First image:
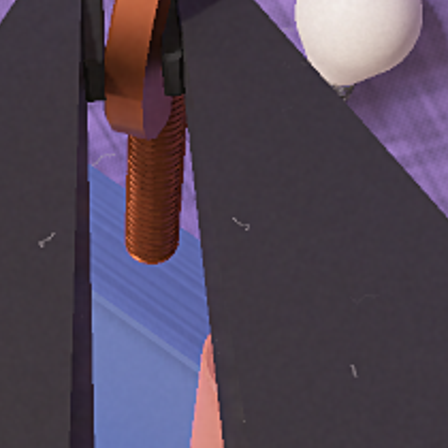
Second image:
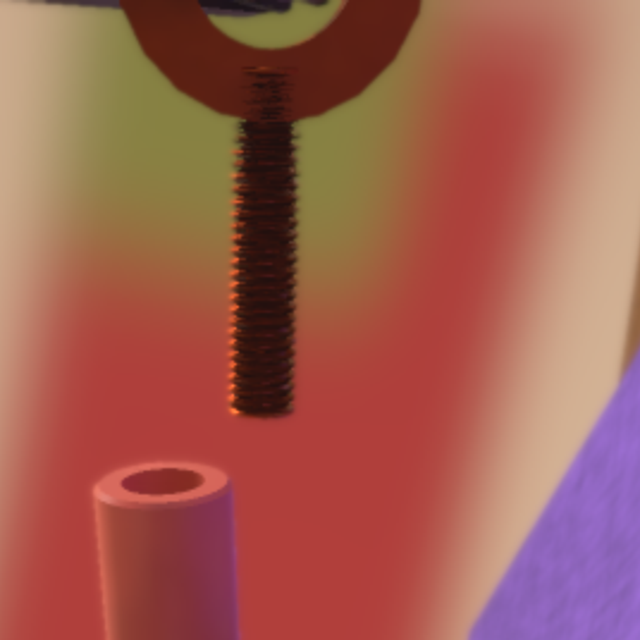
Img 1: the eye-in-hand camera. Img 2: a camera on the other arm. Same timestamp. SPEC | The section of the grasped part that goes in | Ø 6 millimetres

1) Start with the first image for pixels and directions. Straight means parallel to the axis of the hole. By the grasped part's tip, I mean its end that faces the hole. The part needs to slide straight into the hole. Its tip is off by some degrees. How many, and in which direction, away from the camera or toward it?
3 degrees, toward the camera.

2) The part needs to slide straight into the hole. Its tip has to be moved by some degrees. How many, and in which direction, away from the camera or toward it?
3 degrees, away from the camera.

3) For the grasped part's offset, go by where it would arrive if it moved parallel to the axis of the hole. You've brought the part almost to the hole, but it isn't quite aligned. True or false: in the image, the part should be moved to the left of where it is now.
False

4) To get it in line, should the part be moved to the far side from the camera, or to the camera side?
To the camera side, 11.1 mm.

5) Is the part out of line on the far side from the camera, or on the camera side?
On the far side from the camera, 11.1 mm.
